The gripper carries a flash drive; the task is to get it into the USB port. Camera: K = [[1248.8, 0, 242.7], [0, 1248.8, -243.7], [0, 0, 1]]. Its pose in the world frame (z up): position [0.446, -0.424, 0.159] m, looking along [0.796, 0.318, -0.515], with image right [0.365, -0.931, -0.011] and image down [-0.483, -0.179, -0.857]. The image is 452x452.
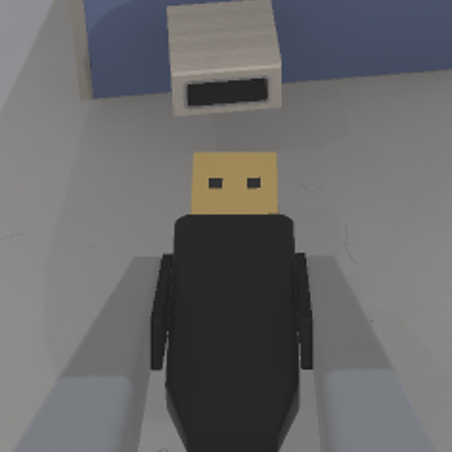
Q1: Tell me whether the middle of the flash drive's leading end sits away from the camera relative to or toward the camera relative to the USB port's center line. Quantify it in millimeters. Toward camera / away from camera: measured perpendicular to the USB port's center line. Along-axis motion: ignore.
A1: away, 1 mm
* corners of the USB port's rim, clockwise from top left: x=186, y=84, x=267, y=77, x=267, y=100, x=187, y=106
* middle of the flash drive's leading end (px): x=235, y=161

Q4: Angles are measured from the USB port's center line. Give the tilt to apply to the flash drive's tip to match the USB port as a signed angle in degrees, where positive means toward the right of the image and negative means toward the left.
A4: -5.8°

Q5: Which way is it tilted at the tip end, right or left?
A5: right
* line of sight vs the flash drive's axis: 49.0°
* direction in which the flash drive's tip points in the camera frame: [0.00, -0.52, 0.86]
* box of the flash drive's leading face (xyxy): [193, 150, 276, 172]
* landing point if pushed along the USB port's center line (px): x=227, y=96

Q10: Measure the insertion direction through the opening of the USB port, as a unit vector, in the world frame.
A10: [0.89, 0.46, 0.00]

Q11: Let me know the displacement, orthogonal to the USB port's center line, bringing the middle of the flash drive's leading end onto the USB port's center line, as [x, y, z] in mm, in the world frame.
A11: [0.0, 0.0, 0.8]
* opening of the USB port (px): x=227, y=92
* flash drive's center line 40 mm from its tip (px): x=232, y=433
